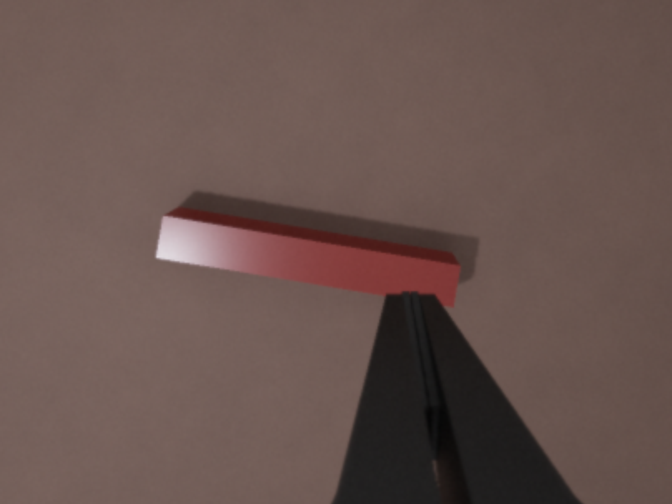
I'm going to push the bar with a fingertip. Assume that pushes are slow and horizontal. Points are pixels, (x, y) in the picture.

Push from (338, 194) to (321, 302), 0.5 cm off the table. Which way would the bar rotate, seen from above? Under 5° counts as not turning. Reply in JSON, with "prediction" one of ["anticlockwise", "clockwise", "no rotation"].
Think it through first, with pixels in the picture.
In the picture, it goes mostly down.
The center of mass is at (309, 254).
The push's line passes right of the center of mass.
Pushing down, right of the center of mass, turns it clockwise.
Answer: {"prediction": "clockwise"}
